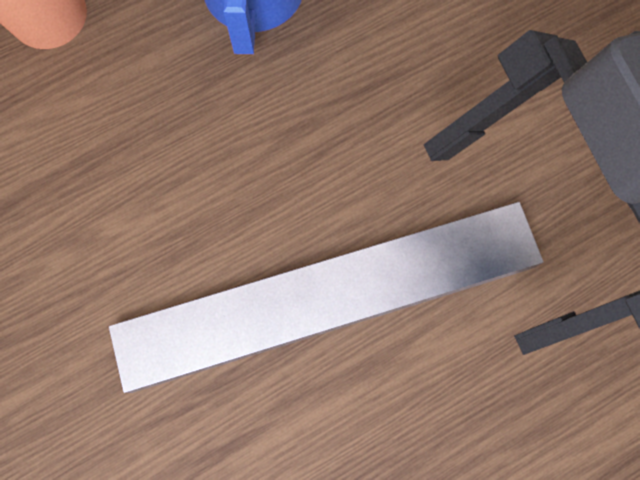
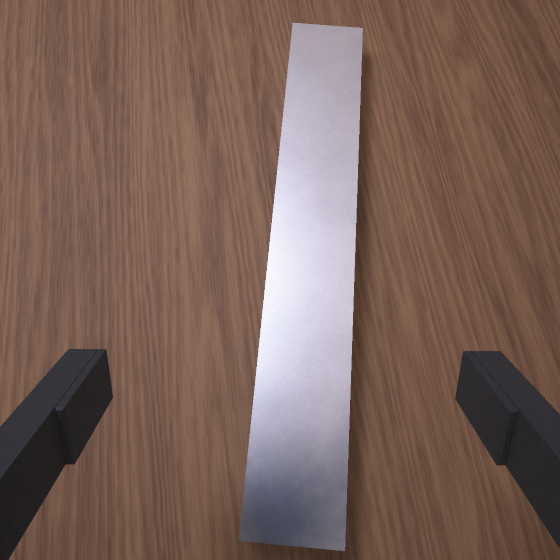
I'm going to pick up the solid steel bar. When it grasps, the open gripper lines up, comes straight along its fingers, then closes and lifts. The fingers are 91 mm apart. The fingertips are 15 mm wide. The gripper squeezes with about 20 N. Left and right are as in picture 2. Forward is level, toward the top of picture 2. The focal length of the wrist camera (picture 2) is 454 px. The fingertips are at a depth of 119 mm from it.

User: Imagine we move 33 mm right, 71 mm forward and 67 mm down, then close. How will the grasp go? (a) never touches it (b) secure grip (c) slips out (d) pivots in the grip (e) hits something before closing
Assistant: b
